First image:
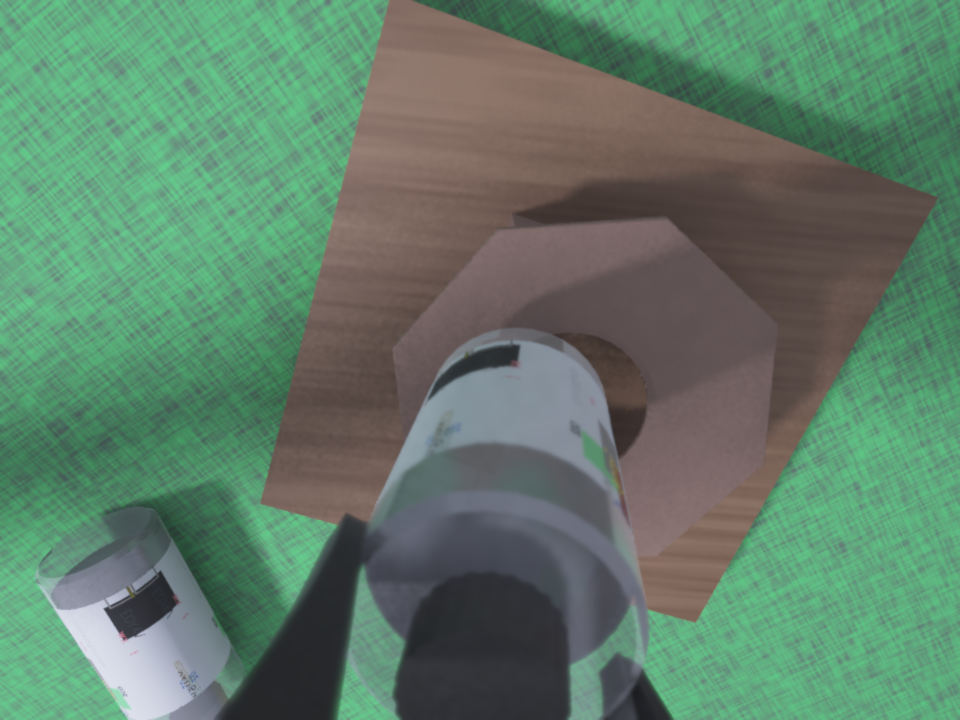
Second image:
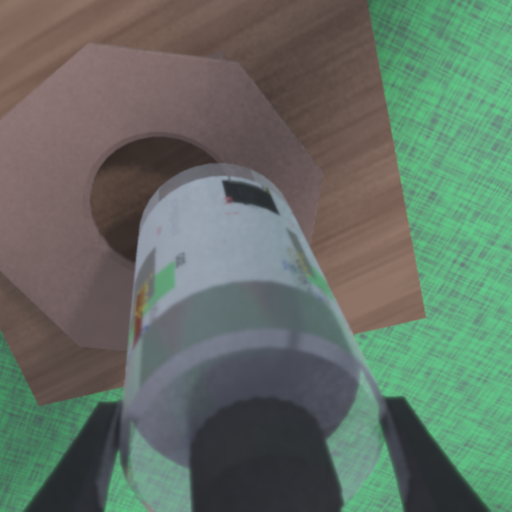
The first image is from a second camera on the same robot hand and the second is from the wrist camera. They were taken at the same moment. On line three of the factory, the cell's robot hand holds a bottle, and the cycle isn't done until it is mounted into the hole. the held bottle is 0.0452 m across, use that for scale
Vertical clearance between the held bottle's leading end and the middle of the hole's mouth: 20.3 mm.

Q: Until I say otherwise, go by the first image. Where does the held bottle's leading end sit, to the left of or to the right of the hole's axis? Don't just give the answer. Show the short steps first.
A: Leading end at (517, 410), hole at (567, 411)
Gap along the axis ≈ 20.3 mm
Pushed straight in, it lands at (513, 379)
Its miss has a component of 46.2 px to the left
Scale that way ≈ 3.51 px/mm
Offset = 46.2 / 3.51 = 13.2 mm
So: left
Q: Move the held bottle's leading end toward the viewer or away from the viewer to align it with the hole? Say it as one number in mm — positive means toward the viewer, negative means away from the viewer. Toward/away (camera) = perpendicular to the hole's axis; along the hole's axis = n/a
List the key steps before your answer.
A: The first image: leading end at (517, 410), hole at (567, 411)
The second image: leading end at (217, 234), hole at (162, 208)
Let g be the gap along the axis, d the offset away from the first image's camera, and s the offset to the right in the first image
s ≈ -13.2 mm
In the first image it looks -3.4 mm out along the axis: 0.45 g + 0.89 d + 0.06 s = -3.4
In the second image it looks 2.5 mm out along the axis: 0.41 g - 0.39 d + 0.83 s = 2.5
Solving: g = 20.3 mm, d = -13.2 mm
So: -13.2
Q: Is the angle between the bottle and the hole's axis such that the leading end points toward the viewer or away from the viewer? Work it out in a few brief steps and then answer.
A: Leading end at (517, 410)
50 mm back along its center line: (505, 510)
If it were straight, that would be at (530, 524)
The difference has a component of 17.8 px toward the viewer
At about 4.45 px/mm, that's 17.8 / 4.45 = 4.0 mm
Its rear end leans asin(4.0 / 50) = 5° that way, so its leading end points away from the viewer
So: away
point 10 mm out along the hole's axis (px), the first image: (571, 427)
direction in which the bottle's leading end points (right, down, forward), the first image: [0.09, -0.32, 0.94]
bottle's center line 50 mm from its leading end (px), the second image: (234, 330)
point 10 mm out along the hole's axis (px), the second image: (158, 221)
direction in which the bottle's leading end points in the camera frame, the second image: [-0.12, -0.38, 0.92]
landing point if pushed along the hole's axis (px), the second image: (219, 207)
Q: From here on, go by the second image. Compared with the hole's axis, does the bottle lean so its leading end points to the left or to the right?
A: left
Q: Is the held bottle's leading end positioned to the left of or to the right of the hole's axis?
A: right
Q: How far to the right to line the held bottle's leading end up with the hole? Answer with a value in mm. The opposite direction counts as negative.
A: -18.1
